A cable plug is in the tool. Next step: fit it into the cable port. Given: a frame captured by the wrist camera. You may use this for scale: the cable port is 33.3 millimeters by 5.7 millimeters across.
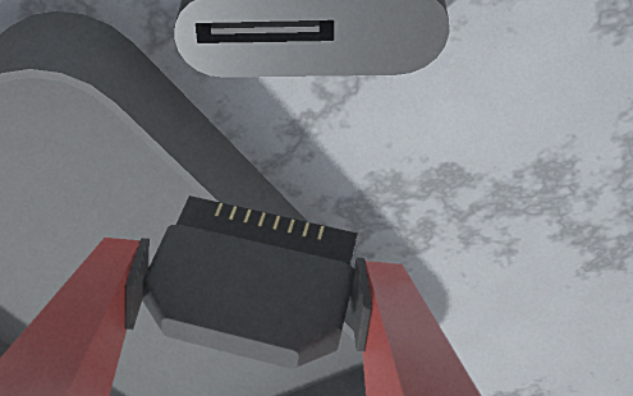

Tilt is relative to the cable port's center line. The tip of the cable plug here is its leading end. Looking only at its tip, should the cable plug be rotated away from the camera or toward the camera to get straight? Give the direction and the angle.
Away from the camera, 2°
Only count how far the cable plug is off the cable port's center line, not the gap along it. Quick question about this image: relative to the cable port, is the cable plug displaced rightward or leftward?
It's displaced rightward.
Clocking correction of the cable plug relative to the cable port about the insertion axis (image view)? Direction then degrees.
CCW 6 deg
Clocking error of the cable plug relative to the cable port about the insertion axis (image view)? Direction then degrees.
CW 6 deg
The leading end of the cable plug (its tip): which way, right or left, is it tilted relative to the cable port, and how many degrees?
Right, 11°
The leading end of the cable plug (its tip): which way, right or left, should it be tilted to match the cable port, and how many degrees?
Left, 11°
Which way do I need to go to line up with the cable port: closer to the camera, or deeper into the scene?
Closer to the camera.
